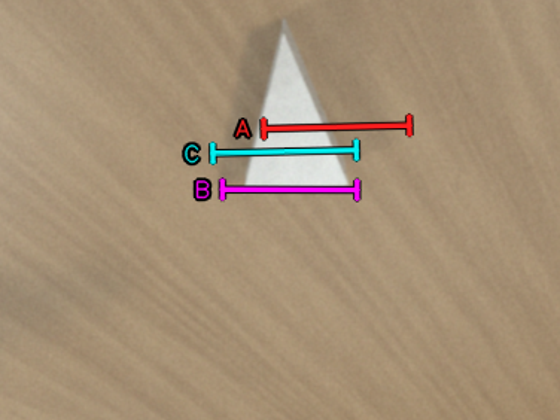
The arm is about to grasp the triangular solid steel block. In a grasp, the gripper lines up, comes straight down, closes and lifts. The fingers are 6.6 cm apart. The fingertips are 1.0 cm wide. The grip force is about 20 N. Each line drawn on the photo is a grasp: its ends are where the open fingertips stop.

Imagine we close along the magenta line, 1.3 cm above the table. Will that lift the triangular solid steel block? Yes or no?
No
